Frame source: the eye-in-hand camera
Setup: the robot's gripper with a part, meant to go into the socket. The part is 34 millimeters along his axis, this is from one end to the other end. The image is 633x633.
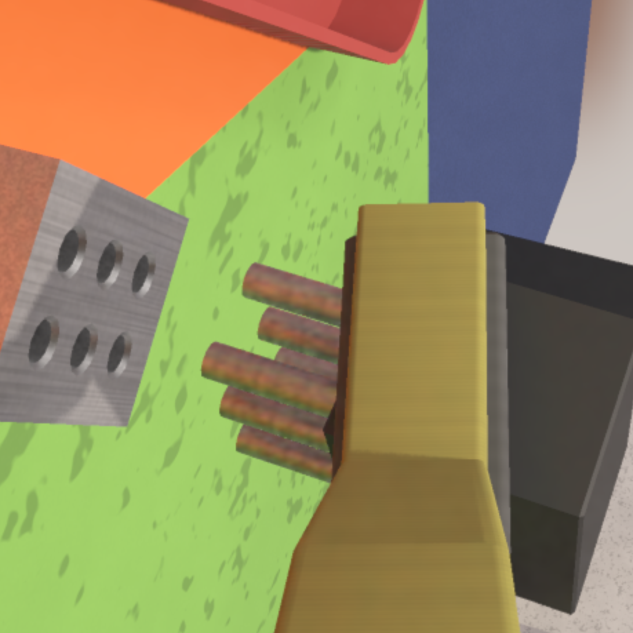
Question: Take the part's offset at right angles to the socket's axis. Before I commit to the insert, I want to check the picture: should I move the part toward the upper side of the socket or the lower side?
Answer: Move it toward the upper side in the picture.
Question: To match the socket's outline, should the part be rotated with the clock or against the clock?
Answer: against
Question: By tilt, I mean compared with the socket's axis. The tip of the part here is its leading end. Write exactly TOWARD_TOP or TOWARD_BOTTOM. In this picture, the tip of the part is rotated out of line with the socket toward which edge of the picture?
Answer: TOWARD_TOP
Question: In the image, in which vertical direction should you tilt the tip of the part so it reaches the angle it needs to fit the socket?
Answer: Down
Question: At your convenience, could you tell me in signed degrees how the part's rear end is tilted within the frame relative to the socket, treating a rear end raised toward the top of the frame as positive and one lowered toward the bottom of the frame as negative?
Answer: -2°
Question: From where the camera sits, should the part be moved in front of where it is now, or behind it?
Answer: in front
